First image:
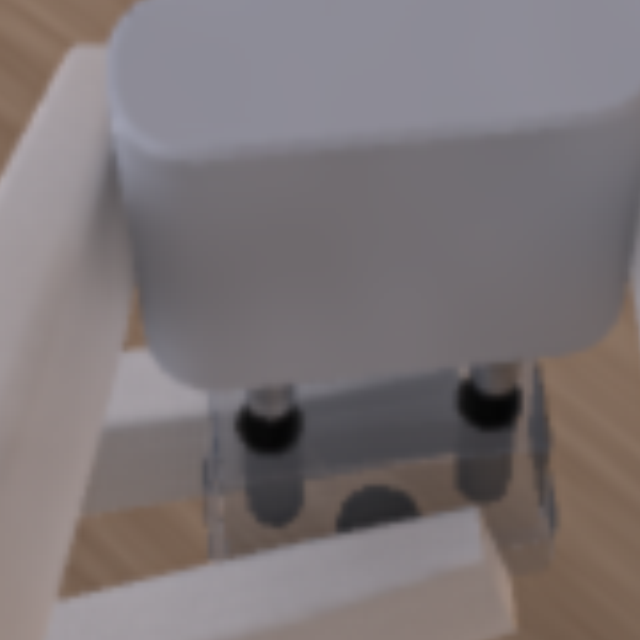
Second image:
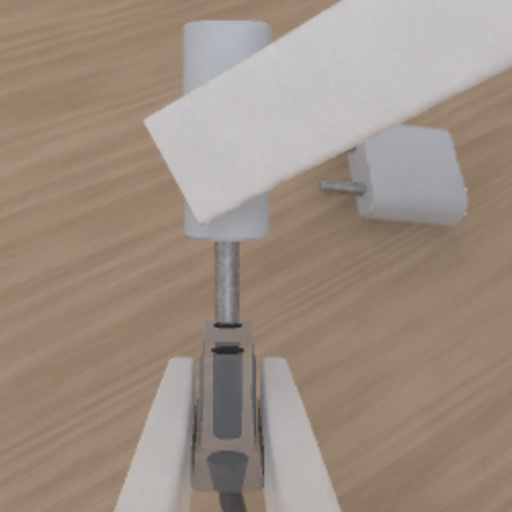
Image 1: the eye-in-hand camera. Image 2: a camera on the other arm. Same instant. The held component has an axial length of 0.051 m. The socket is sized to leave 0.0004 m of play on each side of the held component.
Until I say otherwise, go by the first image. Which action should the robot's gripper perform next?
It's lined up and straight, so slide it straight in.
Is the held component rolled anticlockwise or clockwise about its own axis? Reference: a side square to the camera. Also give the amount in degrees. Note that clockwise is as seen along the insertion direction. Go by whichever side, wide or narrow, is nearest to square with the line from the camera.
anticlockwise, 7.0°
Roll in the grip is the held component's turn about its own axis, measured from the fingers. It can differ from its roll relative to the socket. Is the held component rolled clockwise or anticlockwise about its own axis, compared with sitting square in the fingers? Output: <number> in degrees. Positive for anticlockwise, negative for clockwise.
7.0
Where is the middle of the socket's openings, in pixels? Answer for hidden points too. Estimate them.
(380, 412)
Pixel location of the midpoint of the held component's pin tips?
(383, 384)
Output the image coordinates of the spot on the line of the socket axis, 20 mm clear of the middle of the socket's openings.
(380, 300)
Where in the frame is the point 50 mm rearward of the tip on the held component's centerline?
(387, 52)
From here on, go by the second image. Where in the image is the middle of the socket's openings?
(227, 337)
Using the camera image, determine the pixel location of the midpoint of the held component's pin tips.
(227, 310)
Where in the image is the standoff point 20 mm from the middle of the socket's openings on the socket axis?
(227, 231)
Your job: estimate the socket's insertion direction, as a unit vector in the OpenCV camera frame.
[0.00, 0.98, 0.19]
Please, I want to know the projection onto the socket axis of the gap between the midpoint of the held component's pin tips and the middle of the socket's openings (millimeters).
5.0 mm
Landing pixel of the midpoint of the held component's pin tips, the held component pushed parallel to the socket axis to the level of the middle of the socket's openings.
(227, 336)
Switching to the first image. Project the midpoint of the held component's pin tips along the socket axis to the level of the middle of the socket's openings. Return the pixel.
(383, 410)
